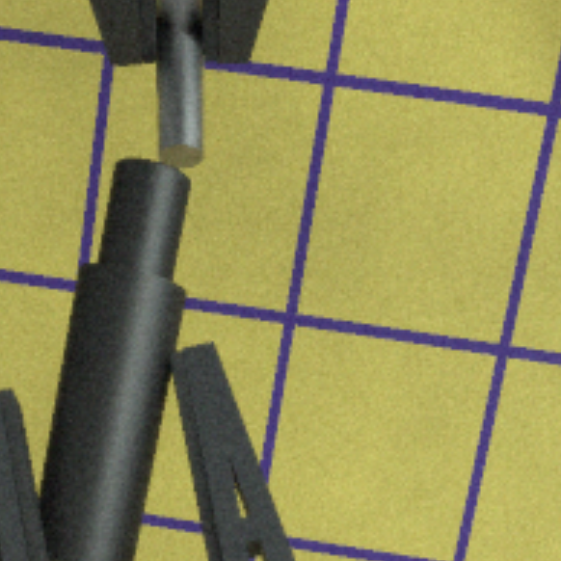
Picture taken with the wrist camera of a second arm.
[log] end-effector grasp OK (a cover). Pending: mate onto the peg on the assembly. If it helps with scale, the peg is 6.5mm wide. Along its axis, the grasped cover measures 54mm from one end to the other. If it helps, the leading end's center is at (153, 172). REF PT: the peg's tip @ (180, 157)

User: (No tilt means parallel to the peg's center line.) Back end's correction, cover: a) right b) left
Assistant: a

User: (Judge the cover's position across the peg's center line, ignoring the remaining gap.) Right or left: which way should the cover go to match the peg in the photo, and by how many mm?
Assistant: Right, 4 mm

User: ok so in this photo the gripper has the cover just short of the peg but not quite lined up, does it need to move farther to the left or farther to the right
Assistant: farther to the right

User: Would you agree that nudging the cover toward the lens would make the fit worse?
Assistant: Yes

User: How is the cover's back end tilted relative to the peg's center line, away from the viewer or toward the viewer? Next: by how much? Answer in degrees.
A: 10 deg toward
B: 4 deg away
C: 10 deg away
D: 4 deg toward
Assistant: C

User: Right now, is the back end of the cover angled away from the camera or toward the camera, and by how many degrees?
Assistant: Away from the camera, 10 degrees

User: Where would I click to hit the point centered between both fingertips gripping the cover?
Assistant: (92, 378)

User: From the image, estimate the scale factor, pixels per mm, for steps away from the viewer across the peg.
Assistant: 3.7

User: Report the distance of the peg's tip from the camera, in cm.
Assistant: 18.8 cm

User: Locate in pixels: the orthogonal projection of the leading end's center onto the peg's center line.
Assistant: (181, 183)

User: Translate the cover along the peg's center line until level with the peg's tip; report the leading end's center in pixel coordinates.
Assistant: (153, 145)
